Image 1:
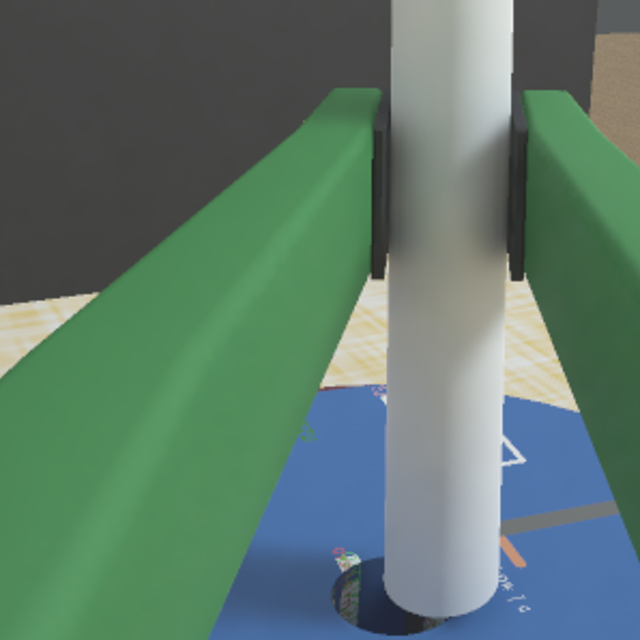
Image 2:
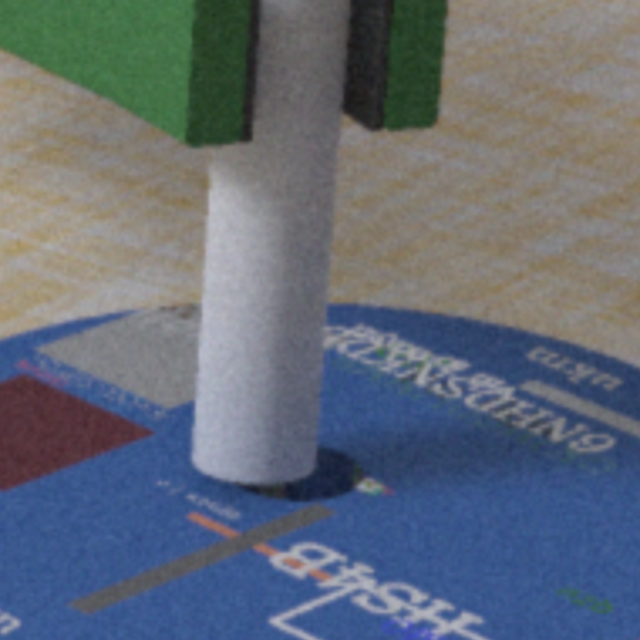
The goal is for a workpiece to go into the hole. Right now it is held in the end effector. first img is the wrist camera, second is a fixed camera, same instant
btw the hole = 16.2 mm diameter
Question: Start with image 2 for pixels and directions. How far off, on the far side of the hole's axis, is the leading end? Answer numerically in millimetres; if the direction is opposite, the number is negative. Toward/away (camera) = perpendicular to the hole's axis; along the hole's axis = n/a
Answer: -2.3
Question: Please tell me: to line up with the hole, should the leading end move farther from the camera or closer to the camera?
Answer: Farther
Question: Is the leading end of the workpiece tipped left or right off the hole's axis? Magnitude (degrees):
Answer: Left, 1 degree
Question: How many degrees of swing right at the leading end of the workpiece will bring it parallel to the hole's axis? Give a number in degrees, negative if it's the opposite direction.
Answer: 1
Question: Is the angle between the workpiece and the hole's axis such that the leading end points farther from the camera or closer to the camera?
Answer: Closer
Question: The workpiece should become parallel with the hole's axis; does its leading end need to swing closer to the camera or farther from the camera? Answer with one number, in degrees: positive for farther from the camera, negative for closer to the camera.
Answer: 4
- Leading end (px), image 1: (441, 578)
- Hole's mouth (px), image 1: (396, 593)
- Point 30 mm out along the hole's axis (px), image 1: (411, 359)
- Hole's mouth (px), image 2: (295, 472)
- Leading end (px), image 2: (253, 461)
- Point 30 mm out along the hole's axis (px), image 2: (308, 236)
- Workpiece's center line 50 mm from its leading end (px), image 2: (282, 49)
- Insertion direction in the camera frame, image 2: [0.03, 0.88, 0.48]
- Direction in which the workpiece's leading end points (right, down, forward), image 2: [0.00, 0.91, 0.42]
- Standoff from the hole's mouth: 2.2 mm
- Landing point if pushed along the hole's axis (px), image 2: (252, 478)
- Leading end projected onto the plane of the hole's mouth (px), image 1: (440, 595)
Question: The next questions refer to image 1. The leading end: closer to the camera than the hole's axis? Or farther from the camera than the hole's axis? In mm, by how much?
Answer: Farther, 0.1 mm
